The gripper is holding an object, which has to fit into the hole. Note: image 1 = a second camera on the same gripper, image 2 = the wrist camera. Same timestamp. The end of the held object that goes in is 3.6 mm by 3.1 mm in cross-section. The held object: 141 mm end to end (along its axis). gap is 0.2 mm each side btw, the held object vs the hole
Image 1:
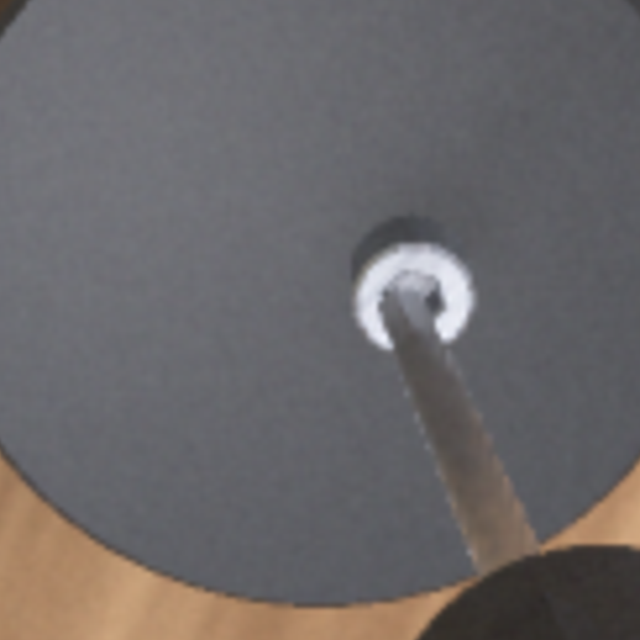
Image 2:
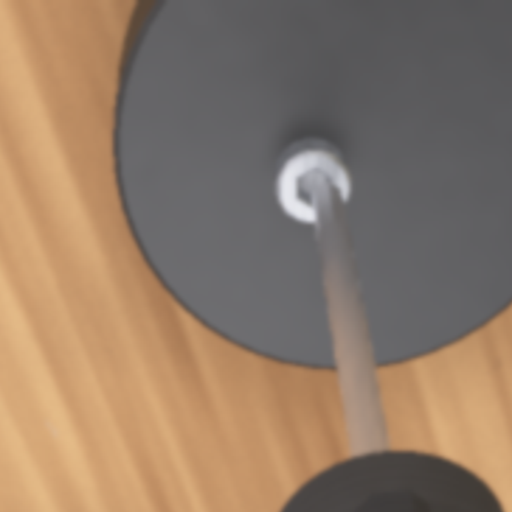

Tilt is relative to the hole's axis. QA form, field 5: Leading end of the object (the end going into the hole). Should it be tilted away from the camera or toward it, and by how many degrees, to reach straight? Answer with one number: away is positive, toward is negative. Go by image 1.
-5°

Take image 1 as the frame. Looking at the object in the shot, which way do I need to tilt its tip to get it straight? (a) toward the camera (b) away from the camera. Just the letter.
a

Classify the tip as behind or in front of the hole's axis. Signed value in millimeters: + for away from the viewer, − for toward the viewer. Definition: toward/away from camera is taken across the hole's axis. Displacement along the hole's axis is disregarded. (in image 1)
-0.8

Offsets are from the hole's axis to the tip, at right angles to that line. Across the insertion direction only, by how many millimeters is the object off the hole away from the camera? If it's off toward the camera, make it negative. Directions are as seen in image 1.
-0.8 mm

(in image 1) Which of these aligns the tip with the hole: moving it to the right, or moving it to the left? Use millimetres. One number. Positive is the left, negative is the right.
-0.9

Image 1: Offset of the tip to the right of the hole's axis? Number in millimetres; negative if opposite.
-0.9

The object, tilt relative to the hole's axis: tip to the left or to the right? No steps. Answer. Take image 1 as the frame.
left

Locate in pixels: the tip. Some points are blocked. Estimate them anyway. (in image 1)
(401, 309)

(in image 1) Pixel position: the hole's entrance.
(413, 302)

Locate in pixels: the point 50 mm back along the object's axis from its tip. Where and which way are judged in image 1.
(527, 604)

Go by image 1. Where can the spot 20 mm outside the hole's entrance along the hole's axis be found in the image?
(431, 430)

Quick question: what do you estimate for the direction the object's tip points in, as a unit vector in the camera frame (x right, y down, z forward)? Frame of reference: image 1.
[-0.13, -0.34, 0.93]

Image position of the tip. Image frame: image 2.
(326, 195)

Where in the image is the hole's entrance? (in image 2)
(314, 188)

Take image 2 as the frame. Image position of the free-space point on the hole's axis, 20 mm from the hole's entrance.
(328, 249)

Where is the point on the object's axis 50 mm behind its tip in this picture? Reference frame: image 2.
(369, 442)

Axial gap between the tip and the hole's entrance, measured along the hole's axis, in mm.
2.8 mm

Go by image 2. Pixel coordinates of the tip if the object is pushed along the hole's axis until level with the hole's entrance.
(324, 187)

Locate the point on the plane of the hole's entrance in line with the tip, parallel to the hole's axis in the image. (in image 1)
(399, 292)
